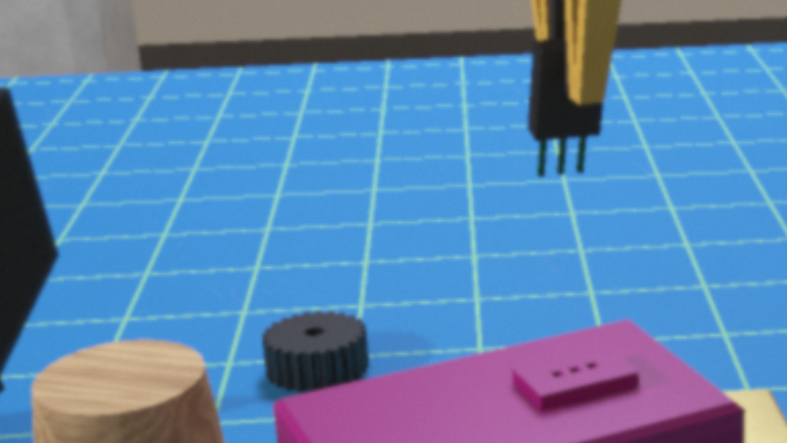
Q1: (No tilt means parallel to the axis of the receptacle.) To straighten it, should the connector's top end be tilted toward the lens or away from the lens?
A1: Away from the lens, 10 degrees.
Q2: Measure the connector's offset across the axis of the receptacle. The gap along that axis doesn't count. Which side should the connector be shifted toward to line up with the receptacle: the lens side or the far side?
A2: the far side
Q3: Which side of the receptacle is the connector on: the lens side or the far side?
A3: the lens side
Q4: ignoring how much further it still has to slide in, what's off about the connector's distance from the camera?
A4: it's too close
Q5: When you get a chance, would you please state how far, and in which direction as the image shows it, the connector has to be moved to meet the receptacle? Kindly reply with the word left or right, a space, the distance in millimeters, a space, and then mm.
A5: right 1.6 mm
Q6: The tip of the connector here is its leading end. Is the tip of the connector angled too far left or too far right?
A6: Too far left
